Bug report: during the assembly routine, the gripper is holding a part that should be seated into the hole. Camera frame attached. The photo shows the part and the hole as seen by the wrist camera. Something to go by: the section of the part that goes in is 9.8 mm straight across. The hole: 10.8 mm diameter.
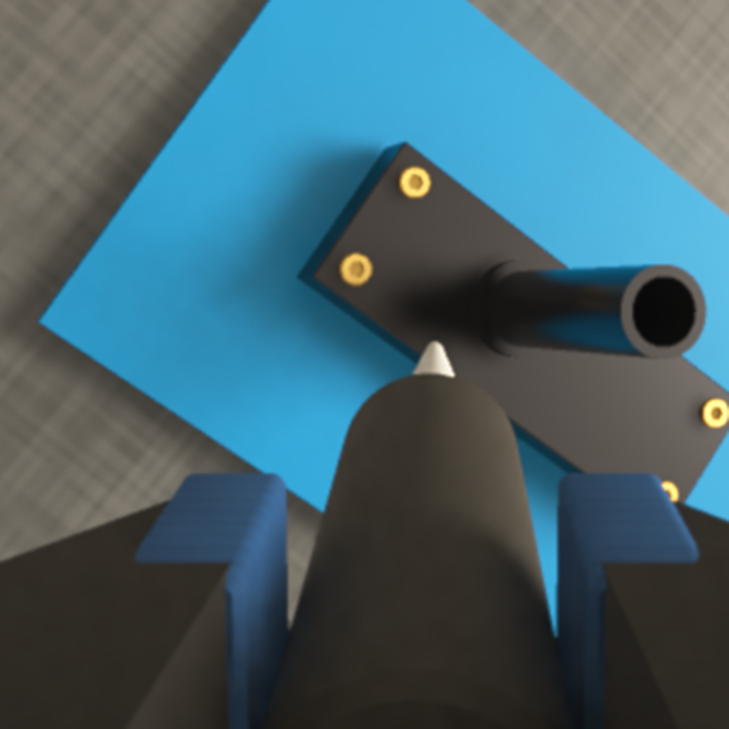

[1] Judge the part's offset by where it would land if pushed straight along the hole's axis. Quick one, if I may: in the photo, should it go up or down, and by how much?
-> Up, 6.9 mm
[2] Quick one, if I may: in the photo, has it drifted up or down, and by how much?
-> Down, 6.9 mm
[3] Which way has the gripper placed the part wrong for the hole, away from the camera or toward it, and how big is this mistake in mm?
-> Toward the camera, 42.3 mm.
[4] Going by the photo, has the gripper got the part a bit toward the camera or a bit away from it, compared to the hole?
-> A bit toward the camera, 42.3 mm.
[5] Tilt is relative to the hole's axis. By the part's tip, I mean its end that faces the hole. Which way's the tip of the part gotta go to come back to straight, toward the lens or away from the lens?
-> Toward
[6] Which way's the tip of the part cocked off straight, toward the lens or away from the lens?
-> Away
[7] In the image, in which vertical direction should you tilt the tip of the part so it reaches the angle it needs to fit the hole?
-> Down
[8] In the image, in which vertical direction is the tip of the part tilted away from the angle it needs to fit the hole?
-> Up
